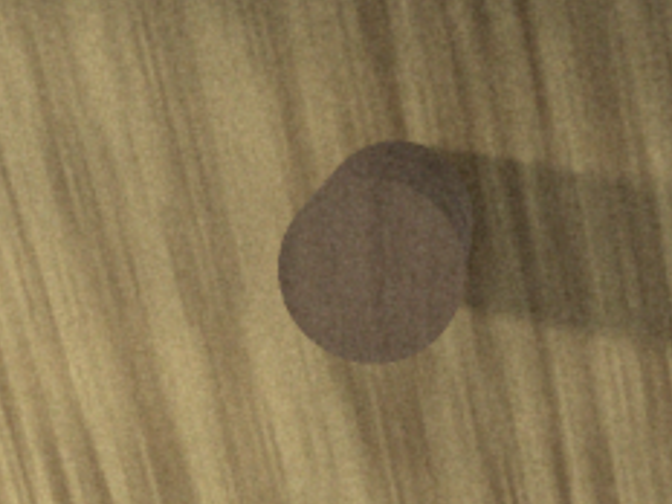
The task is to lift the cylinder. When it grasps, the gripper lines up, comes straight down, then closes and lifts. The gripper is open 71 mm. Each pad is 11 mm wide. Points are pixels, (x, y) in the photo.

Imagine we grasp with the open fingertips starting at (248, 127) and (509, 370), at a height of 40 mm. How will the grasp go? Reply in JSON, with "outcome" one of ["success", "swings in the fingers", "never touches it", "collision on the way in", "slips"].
{"outcome": "success"}
